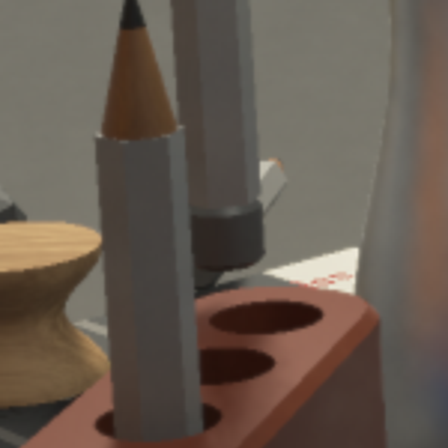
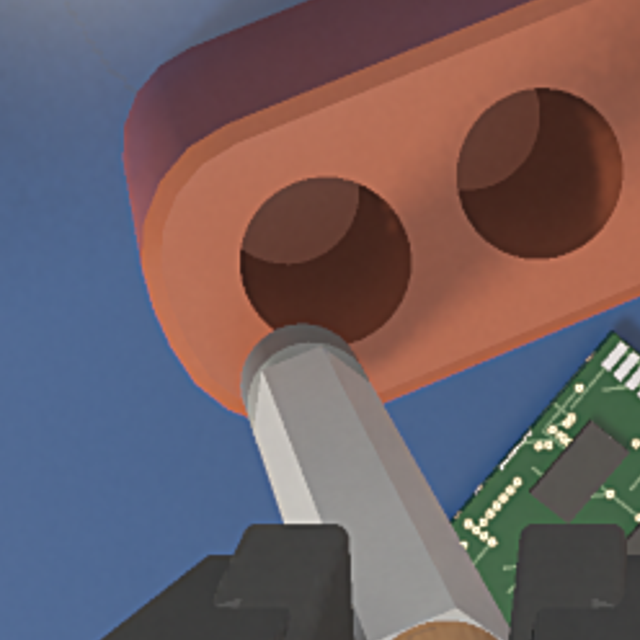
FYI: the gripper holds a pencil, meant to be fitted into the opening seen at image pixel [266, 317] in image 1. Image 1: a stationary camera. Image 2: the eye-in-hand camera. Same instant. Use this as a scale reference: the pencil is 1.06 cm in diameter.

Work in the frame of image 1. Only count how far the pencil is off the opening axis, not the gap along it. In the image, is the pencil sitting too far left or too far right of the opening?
Left
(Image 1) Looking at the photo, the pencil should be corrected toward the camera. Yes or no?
Yes
